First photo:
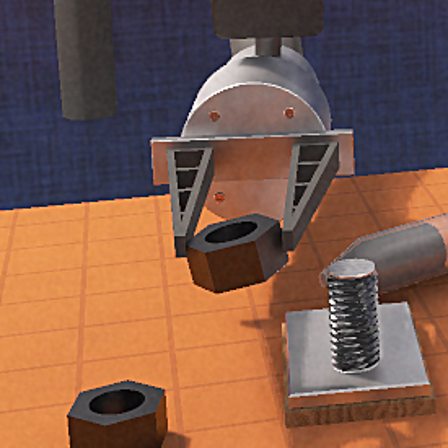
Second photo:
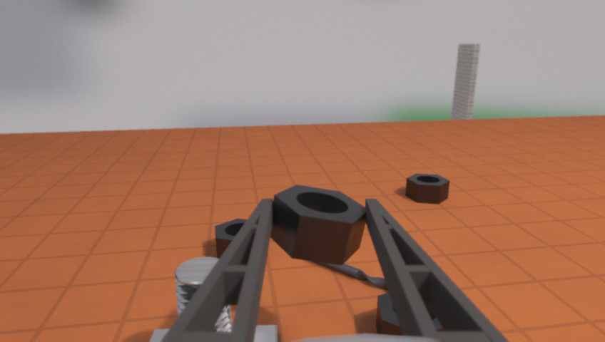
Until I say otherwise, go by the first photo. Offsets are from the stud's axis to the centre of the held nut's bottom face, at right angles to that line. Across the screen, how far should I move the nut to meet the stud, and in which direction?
42.2 mm to the right
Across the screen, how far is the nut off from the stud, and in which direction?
42.2 mm to the left
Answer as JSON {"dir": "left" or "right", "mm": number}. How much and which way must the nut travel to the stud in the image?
{"dir": "right", "mm": 42.2}
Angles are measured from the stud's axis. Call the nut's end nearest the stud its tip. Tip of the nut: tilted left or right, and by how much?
Right by 10°
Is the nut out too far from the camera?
No
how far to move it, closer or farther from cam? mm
farther, 10.2 mm
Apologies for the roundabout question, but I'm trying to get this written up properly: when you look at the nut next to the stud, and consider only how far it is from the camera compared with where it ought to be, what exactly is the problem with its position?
It's too close to the camera
